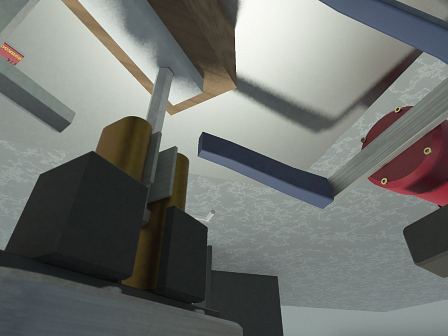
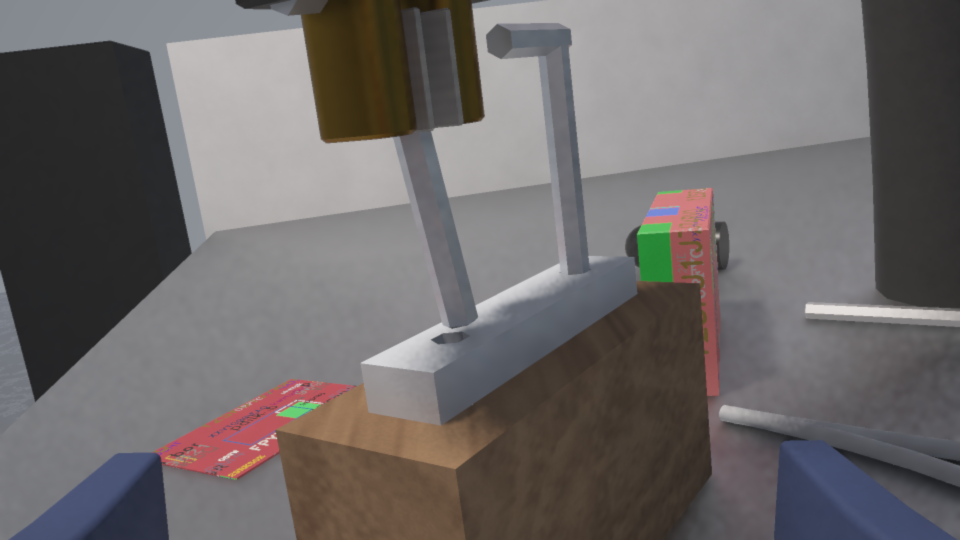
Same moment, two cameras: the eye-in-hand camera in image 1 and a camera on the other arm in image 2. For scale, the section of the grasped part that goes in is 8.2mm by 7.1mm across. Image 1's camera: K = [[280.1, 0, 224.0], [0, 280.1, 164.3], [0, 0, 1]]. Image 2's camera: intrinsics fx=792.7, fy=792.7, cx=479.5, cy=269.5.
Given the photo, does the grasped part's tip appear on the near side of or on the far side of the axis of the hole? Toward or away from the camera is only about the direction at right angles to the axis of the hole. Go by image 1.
Near side

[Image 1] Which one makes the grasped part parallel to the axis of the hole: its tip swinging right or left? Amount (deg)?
Left, 0.6°

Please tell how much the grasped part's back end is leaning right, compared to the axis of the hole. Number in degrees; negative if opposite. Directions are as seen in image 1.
-0.6

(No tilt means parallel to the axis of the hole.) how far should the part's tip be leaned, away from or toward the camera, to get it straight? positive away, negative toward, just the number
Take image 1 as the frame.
+6.6°

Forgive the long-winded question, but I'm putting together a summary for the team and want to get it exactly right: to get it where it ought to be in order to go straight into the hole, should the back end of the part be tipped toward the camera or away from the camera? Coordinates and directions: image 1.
Toward
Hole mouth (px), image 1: (165, 73)
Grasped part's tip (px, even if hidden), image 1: (165, 72)
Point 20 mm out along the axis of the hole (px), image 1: (160, 100)
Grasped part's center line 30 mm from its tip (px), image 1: (154, 121)
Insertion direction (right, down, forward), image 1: [0.01, -0.81, 0.59]
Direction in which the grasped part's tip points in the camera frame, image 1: [0.05, -0.87, 0.50]
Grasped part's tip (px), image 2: (460, 322)
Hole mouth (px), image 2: (450, 337)
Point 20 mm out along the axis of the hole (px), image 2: (438, 249)
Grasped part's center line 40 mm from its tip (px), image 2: (414, 145)
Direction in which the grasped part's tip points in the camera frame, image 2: [0.24, 0.95, 0.22]
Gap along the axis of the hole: 3 mm
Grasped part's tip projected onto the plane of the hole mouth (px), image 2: (462, 335)
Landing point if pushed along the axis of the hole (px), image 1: (166, 68)
